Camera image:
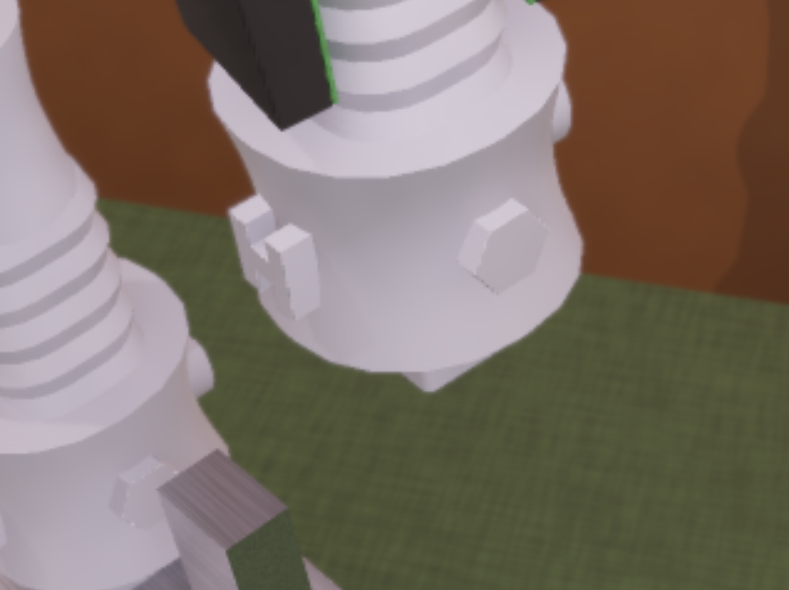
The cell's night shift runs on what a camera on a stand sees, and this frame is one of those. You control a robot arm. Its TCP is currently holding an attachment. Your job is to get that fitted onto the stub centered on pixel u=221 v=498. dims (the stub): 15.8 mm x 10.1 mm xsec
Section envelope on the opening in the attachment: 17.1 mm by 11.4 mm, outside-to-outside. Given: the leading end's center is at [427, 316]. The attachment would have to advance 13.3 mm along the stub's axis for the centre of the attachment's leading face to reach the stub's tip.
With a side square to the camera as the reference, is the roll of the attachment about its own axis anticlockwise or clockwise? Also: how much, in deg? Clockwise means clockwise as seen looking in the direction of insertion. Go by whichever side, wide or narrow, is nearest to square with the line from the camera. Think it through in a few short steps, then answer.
Across its leading end, its midline runs from [372, 350] to [480, 283]
Square to the camera, that would run from [358, 327] to [495, 305]
So it's rolled about 32° anticlockwise
Answer: 32 degrees anticlockwise
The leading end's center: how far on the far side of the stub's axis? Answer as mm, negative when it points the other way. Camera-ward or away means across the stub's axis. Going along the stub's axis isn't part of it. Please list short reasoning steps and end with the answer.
Leading end at [427, 316], stub at [221, 498]
Gap along the axis ≈ 13.3 mm
Pushed straight on, it lands at [441, 389]
Its miss has a component of 50.6 px further from the camera
Scale that way ≈ 5.27 px/mm
Offset = 50.6 / 5.27 = 9.6 mm
Answer: 9.6
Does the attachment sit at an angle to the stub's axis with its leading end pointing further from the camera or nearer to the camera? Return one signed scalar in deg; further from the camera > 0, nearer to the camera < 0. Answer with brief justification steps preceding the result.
Leading end at [427, 316]
30 mm back along its center line: [397, 131]
If it were straight, that would be at [390, 131]
The difference has a component of 1.9 px nearer to the camera
At about 5.05 px/mm, that's 1.9 / 5.05 = 0.4 mm
Its rear end leans asin(0.4 / 30) = 1° that way, so its leading end points further from the camera
Answer: 1
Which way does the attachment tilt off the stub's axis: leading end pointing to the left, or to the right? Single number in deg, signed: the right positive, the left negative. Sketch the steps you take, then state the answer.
Leading end at [427, 316]
30 mm back along its center line: [397, 131]
If it were straight, that would be at [390, 131]
The difference has a component of 6.8 px to the right
At about 8.37 px/mm, that's 6.8 / 8.37 = 0.8 mm
Its rear end leans asin(0.8 / 30) = 2° that way, so its leading end points to the left
Answer: -2
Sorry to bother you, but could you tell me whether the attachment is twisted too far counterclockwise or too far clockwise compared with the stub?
Clockwise
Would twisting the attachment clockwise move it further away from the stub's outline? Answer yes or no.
Yes
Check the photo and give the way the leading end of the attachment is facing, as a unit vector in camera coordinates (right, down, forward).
[0.10, 0.68, 0.72]
